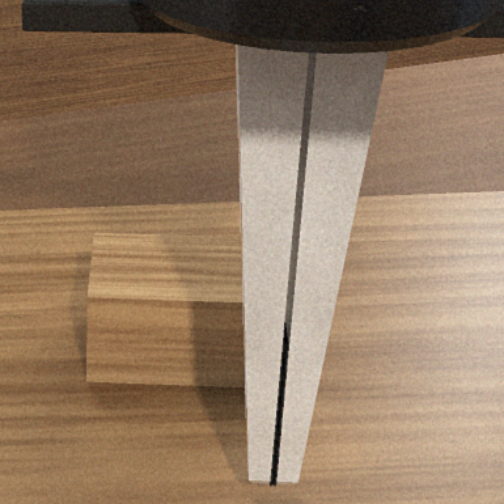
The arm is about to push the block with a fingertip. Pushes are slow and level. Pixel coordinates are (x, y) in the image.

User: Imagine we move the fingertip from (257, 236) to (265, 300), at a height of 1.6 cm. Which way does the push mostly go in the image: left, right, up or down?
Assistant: down

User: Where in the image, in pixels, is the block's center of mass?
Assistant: (182, 308)

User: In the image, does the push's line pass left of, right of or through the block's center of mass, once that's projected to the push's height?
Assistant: Right of it

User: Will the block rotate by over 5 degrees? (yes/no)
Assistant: yes
